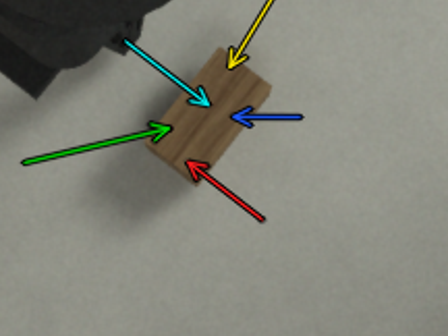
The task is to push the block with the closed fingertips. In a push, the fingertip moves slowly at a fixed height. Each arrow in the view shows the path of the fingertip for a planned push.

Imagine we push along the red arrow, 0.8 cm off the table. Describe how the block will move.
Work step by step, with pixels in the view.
The push goes from (262, 219) to (188, 162).
In the view, it goes mostly left.
The center of mass is at (208, 117).
The push's line passes below the center of mass.
Pushing left, below the center of mass, turns it clockwise.
Answer: It slides, and turns clockwise by about 20° (seen from above).
